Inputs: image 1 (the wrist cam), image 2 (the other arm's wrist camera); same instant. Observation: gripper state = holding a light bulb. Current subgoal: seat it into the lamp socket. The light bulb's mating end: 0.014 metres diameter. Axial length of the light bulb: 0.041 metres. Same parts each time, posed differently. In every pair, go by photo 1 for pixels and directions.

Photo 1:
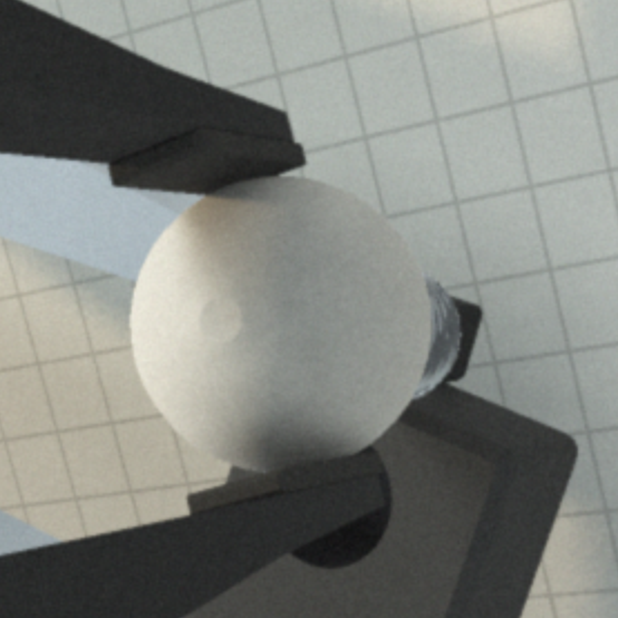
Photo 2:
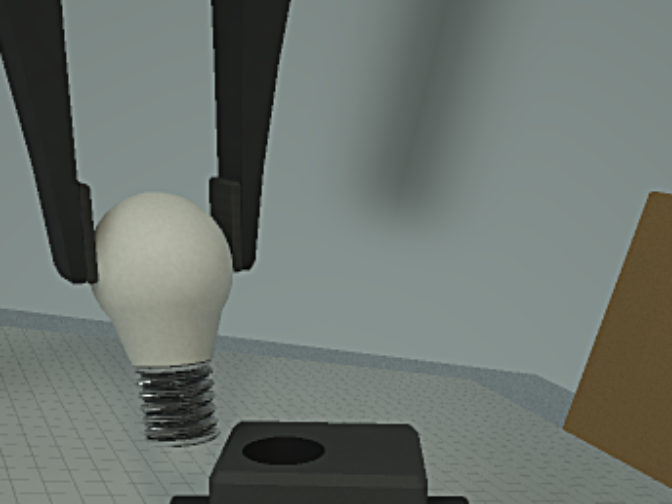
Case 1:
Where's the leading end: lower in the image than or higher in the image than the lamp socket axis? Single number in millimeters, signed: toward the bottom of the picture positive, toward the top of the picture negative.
-15.4
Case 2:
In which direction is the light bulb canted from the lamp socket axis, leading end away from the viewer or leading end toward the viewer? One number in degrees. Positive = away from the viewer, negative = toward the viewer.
+7
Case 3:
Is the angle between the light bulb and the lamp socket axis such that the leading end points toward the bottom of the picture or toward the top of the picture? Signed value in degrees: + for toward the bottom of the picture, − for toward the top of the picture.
+1
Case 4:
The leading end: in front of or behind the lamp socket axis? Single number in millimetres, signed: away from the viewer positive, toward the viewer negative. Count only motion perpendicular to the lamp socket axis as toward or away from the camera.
-10.6

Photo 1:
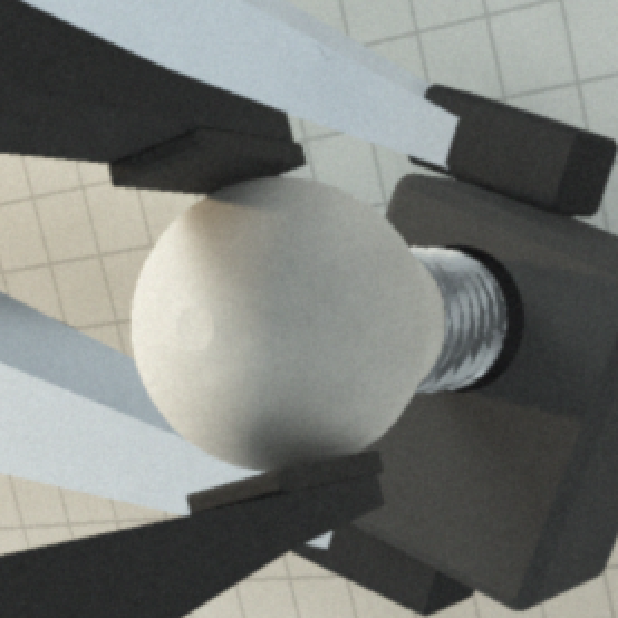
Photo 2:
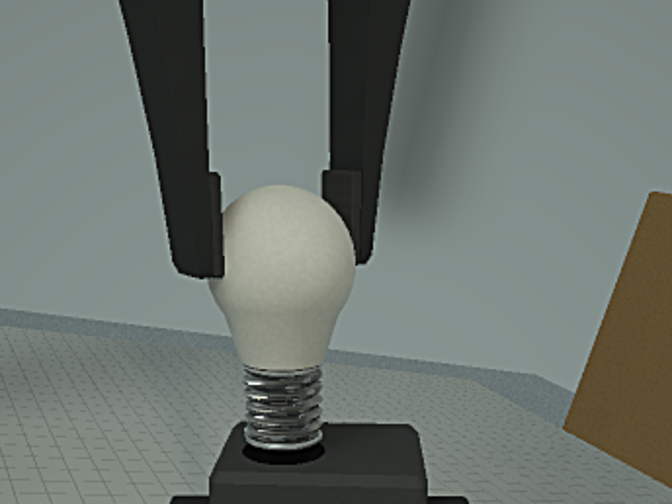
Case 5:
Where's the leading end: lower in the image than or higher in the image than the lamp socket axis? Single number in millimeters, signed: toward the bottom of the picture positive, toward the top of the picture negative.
0.0
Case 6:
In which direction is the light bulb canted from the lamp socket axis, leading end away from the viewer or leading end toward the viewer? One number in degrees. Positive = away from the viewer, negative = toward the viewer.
0
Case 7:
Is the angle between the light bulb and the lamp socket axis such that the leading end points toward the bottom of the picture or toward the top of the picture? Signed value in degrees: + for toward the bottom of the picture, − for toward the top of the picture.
0
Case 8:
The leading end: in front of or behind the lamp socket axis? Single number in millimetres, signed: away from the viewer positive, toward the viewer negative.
0.0
